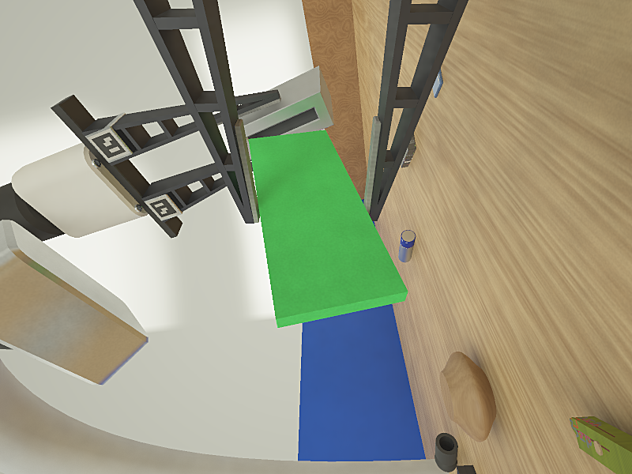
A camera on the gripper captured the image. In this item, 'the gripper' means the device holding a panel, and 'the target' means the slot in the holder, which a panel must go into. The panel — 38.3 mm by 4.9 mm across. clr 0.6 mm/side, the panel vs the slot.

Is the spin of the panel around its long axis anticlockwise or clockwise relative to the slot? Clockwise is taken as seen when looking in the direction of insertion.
clockwise

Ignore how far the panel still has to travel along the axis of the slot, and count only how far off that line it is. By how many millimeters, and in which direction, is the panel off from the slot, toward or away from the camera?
1.7 mm toward the camera

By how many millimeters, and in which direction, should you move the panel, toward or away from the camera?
1.7 mm away from the camera

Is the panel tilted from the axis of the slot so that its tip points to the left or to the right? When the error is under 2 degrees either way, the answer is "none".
left

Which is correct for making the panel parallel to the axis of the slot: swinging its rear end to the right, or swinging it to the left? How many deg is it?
13 degrees left

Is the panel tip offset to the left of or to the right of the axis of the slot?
right

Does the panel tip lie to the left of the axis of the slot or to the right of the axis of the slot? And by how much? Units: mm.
3.6 mm right
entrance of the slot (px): (282, 128)
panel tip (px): (287, 138)
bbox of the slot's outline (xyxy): [247, 108, 318, 147]
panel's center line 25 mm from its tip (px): (297, 166)
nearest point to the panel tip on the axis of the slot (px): (280, 140)
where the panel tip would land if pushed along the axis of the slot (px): (289, 126)
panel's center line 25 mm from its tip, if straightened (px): (284, 164)
